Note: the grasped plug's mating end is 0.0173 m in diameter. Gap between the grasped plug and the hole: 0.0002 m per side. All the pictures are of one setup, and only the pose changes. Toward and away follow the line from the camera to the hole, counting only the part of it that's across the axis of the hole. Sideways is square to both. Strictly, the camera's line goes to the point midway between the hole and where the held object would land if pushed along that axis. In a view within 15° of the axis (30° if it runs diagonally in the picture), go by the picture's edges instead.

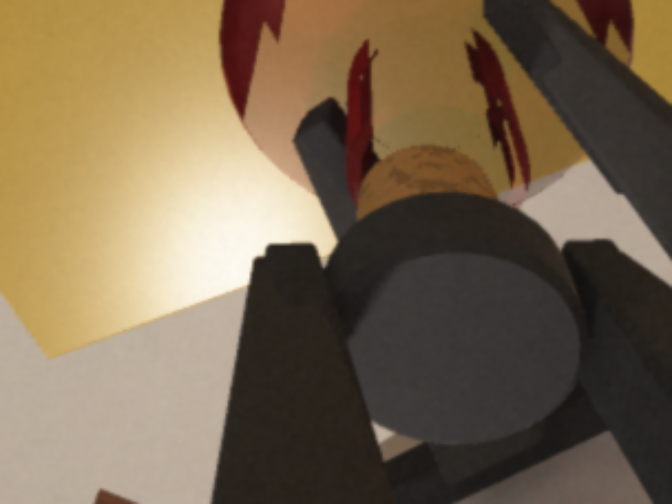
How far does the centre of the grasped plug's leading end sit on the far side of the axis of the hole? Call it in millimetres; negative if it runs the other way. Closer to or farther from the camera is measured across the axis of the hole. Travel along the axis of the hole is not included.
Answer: -0.3

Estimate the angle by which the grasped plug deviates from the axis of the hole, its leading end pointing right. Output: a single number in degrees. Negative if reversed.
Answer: -2
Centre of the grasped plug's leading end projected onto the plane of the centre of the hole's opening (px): (422, 171)
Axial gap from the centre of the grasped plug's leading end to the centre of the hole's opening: 7.2 mm

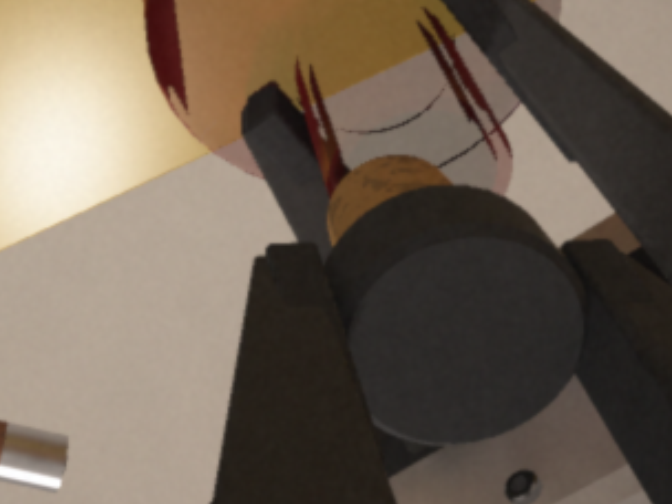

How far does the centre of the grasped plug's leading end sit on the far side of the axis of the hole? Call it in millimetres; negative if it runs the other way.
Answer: 1.7

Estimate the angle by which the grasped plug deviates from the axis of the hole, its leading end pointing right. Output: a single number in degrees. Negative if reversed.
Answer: -5
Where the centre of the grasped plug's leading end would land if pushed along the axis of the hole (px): (386, 200)
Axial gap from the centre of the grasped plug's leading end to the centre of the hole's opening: 2.6 mm

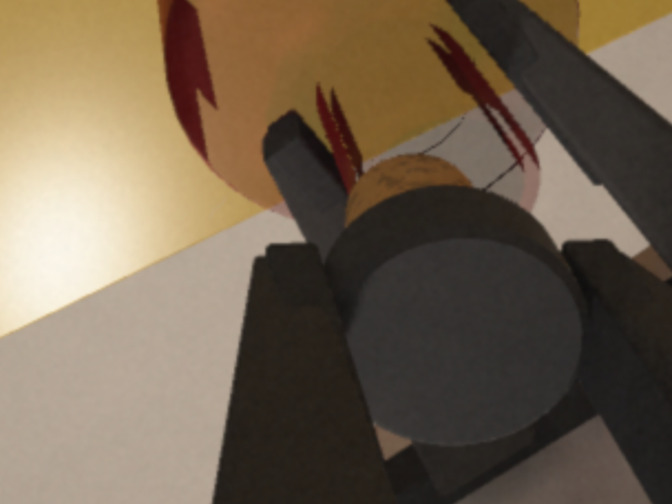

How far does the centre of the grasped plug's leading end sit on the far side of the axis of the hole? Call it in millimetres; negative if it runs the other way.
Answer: 0.5

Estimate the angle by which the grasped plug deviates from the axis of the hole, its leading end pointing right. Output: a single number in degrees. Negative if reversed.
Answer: 3
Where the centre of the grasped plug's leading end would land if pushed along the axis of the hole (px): (409, 208)
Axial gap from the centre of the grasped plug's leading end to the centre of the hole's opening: 0.9 mm

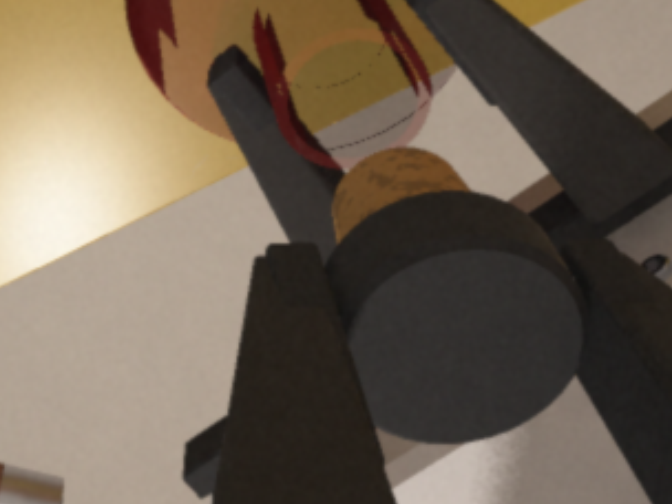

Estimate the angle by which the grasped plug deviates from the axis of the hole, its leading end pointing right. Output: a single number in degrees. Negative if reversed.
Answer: 0
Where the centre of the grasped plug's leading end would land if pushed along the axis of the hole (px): (352, 100)
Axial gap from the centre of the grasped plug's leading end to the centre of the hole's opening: 26.3 mm

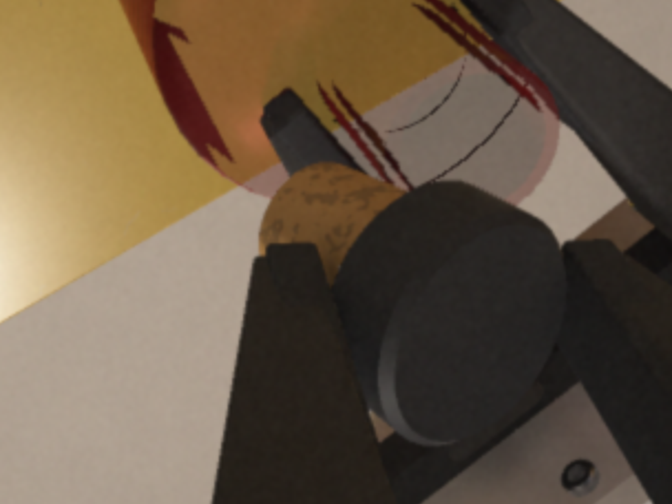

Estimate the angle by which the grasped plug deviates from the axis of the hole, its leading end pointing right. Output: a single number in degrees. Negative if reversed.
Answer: -18
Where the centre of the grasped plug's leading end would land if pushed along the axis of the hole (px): (304, 211)
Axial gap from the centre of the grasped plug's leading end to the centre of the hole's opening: 2.8 mm

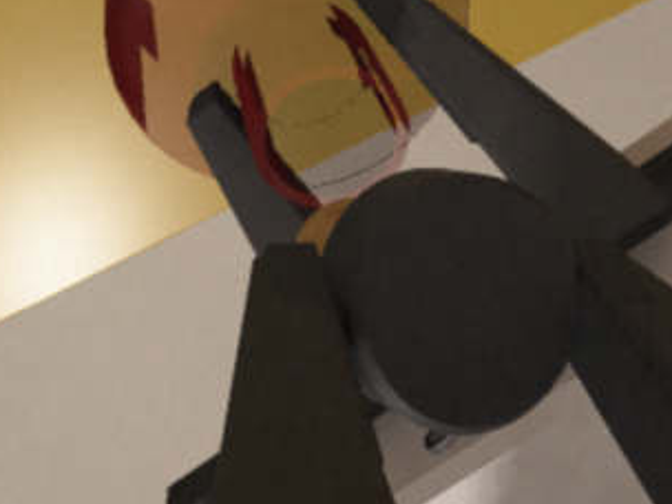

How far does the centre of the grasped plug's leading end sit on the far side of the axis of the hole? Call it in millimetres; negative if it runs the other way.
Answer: 2.4

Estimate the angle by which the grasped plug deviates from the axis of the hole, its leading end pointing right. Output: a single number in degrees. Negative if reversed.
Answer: -22
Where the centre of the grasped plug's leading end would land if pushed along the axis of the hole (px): (315, 160)
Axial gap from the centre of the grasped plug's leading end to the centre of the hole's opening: 24.9 mm

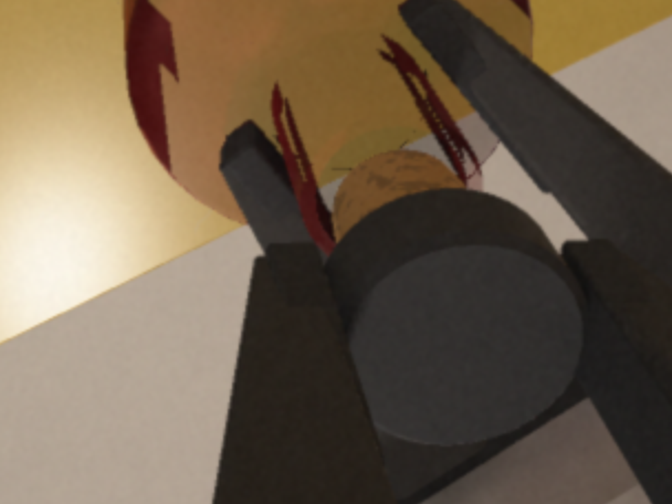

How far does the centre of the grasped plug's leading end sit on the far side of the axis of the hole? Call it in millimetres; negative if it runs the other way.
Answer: 0.0

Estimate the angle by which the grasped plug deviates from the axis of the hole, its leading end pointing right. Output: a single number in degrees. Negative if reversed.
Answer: 0
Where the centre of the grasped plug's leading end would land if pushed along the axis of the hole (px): (391, 195)
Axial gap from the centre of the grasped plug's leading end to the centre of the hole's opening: 2.9 mm

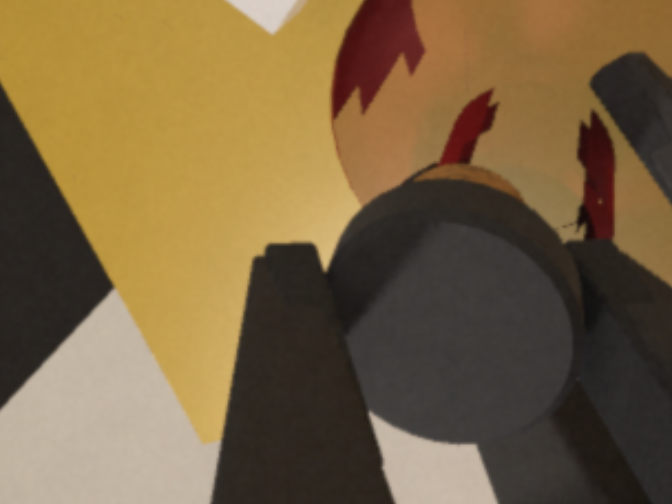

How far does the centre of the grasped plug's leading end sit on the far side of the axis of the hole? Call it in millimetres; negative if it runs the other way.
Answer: -1.0

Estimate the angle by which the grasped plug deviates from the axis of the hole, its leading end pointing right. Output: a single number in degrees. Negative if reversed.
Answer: -3
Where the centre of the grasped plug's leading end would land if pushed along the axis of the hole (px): (465, 216)
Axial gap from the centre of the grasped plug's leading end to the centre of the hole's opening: 2.7 mm
